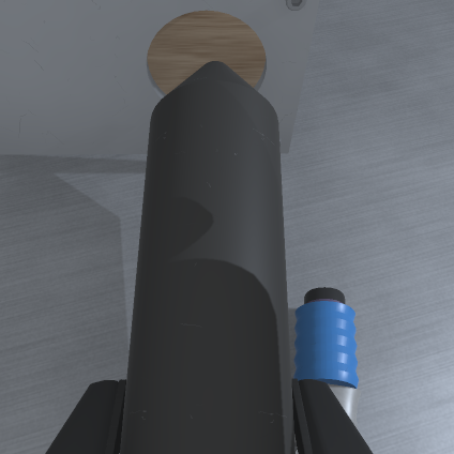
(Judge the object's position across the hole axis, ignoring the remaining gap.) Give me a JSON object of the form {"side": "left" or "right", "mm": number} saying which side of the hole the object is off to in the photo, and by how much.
{"side": "right", "mm": 2.3}
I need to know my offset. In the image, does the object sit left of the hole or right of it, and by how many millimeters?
Right of it, 2.3 mm
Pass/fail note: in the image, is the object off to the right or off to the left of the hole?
Off to the right
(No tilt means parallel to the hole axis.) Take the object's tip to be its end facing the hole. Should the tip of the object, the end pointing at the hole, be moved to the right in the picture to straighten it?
No
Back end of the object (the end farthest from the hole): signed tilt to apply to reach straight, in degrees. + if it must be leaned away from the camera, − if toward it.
-7°
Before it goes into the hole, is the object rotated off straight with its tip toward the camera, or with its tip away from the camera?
It's rotated with its tip toward the camera.
